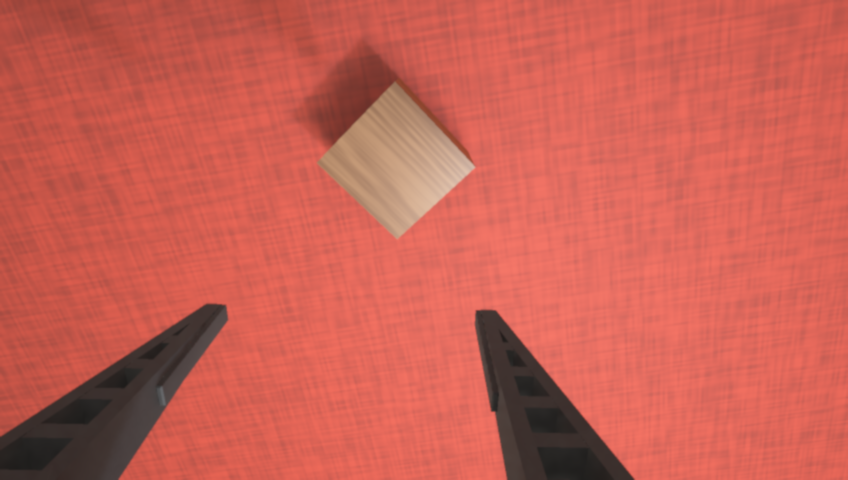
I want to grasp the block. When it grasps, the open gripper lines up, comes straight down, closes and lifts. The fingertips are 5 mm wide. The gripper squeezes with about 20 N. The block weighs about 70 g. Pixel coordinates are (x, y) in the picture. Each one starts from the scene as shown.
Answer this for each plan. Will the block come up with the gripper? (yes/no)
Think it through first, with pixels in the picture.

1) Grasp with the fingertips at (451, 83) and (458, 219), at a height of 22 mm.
Way in: clear.
The fingers overlap it by 19 mm from their tips.
They meet a corner or a slope.
That's too steep for friction to hold.
Answer: no

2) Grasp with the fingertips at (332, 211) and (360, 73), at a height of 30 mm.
Way in: clear.
The fingers overlap it by 11 mm from their tips.
They meet a corner or a slope.
That's too steep for friction to hold.
Answer: no

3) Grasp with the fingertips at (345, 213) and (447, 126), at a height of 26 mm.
Way in: clear.
The fingers overlap it by 15 mm from their tips.
Width at the pads: 52 mm
Once gripped, the pads press on it head-on.
Weight: about 70 g
Center of mass: (398, 156), 4 mm horizontally from the middle of where it's gripped
The pads can hold that.
Answer: yes

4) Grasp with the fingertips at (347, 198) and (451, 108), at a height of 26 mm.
Way in: clear.
The fingers overlap it by 15 mm from their tips.
Width at the pads: 52 mm
Once gripped, the pads press on it head-on.
Weight: about 70 g
Center of mass: (398, 156), 1 mm horizontally from the middle of where it's gripped
The pads can hold that.
Answer: yes

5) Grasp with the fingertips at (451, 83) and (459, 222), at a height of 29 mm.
Way in: clear.
The fingers overlap it by 12 mm from their tips.
They meet a corner or a slope.
That's too steep for friction to hold.
Answer: no

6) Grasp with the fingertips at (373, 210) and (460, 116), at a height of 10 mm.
Way in: clear.
The fingers overlap it by 32 mm from their tips.
Width at the pads: 52 mm
Once gripped, the pads press on it head-on.
Weight: about 70 g
Center of mass: (398, 156), 11 mm horizontally from the middle of where it's gripped
The pads can hold that.
Answer: yes
